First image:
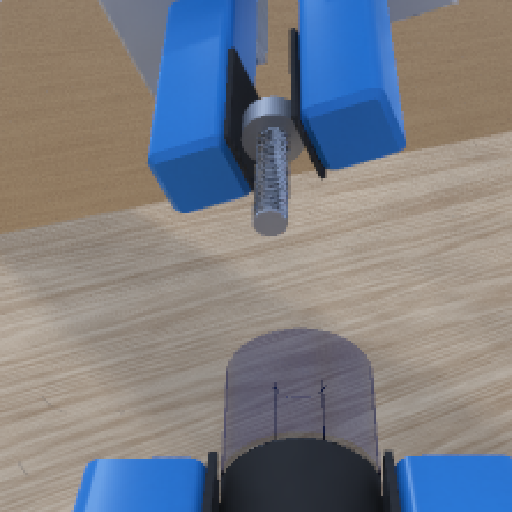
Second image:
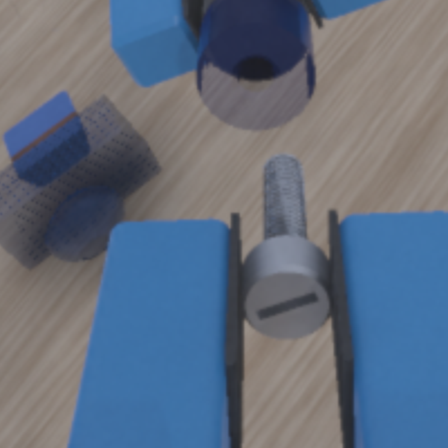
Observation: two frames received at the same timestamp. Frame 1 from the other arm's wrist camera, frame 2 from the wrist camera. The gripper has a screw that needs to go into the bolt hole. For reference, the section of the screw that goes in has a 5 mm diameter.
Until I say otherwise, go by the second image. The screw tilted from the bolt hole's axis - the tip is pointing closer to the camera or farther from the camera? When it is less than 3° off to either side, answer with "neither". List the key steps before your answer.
If it were straight, the screw would be seen about 33° from end-on
It's seen about 35° from end-on
Its tail end leans 35 - 33 = 2° farther from the camera, so its tip points closer to the camera
=> neither
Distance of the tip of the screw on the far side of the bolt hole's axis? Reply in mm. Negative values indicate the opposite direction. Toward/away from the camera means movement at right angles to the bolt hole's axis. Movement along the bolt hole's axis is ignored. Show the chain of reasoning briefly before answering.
The second image: tip at [283, 169], bolt hole at [256, 77]
The first image: tip at [270, 223], bolt hole at [299, 378]
Let g be the gap along the axis, d the offset away from the second image's camera, and s the offset to the right in the second image
s ≈ 3.4 mm
In the second image it looks 10.9 mm out along the axis: 0.47 g + 0.88 d - 0.02 s = 10.9
In the first image it looks 20.1 mm out along the axis: 0.78 g - 0.59 d - 0.23 s = 20.1
Solving: g = 25.8 mm, d = -1.3 mm
=> -1.3
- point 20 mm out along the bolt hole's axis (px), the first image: [297, 255]
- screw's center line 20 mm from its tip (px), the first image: [273, 133]
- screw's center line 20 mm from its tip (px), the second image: [286, 283]
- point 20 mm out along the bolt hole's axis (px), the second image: [255, 153]
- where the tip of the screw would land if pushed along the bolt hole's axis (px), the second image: [279, 68]
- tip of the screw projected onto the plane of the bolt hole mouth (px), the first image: [268, 378]
